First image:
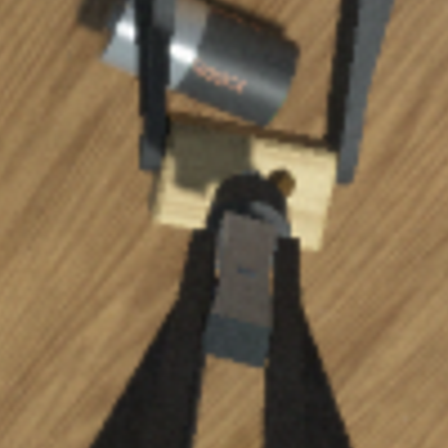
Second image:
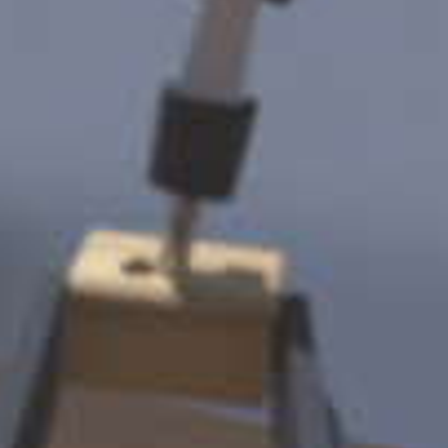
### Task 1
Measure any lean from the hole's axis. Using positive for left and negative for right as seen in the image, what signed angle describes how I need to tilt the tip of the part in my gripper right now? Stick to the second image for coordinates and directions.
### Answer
-8.6°

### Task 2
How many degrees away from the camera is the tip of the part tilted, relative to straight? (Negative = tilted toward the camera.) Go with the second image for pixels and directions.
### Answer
-8.0°

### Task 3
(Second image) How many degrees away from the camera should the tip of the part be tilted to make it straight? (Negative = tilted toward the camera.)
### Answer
8.0°

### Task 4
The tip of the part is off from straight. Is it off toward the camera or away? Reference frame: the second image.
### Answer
toward

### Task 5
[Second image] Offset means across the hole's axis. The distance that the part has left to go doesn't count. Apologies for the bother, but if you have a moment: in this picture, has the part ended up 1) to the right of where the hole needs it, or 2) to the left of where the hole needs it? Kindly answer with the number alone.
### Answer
1

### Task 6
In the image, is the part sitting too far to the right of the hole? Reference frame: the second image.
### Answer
Yes
